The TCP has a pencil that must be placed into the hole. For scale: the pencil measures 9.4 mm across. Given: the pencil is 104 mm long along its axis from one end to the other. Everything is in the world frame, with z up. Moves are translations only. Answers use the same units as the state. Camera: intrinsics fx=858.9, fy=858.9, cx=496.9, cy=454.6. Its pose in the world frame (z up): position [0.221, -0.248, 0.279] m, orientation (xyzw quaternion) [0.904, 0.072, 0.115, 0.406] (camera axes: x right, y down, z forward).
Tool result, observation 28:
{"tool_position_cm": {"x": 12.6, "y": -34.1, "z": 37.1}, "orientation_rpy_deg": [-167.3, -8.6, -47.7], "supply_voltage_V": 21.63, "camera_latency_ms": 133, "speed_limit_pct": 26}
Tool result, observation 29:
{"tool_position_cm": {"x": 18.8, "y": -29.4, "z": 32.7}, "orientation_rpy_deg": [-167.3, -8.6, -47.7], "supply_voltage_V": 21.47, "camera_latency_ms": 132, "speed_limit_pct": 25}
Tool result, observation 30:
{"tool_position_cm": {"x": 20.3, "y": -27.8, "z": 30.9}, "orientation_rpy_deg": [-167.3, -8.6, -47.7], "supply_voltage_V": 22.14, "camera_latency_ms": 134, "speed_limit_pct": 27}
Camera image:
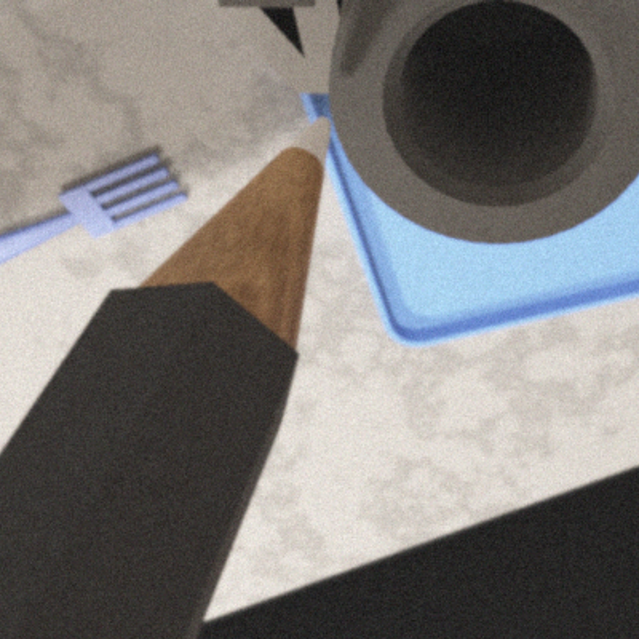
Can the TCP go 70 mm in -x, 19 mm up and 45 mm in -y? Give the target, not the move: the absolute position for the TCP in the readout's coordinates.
{"x": 13.3, "y": -32.3, "z": 32.8}
